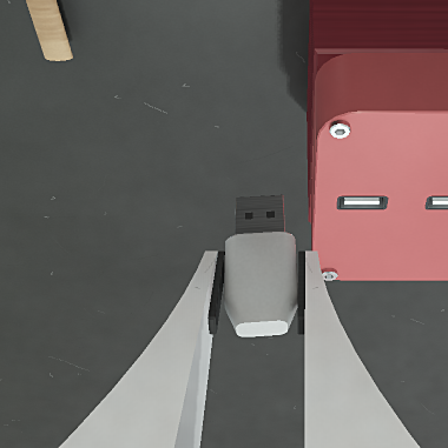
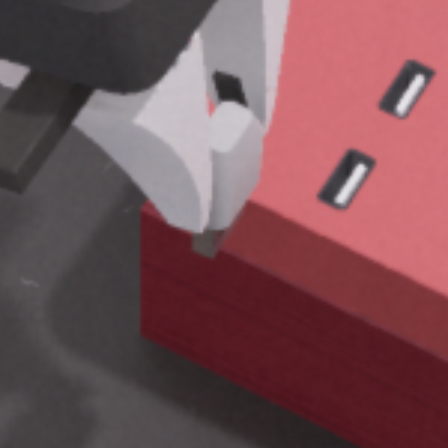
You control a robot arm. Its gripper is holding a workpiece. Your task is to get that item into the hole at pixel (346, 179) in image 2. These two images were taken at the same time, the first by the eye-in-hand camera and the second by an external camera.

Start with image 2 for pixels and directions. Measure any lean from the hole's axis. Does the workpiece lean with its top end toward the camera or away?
away
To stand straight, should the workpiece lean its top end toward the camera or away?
toward
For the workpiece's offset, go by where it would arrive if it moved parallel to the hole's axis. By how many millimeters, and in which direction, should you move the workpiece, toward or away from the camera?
19 mm away from the camera
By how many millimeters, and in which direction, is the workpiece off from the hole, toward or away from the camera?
19 mm toward the camera
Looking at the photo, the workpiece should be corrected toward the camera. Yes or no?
No
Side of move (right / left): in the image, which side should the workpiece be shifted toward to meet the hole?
Right
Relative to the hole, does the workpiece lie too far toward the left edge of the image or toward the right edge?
It lies too far toward the left edge.
